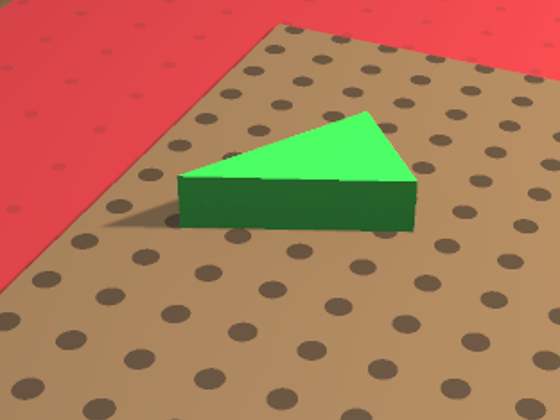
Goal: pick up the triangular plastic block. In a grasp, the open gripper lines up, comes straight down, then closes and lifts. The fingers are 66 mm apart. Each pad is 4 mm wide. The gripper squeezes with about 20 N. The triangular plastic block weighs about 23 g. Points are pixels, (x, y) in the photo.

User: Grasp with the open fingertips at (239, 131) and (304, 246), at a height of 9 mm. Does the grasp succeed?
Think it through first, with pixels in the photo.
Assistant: Way in: clear.
The fingers overlap it by 9 mm from their tips.
Width at the pads: 19 mm
Once gripped, the pads press on it about 20° from head-on.
Weight: about 23 g
Center of mass: (322, 180), 16 mm horizontally from the middle of where it's gripped
The pads can hold that.
Answer: Yes.
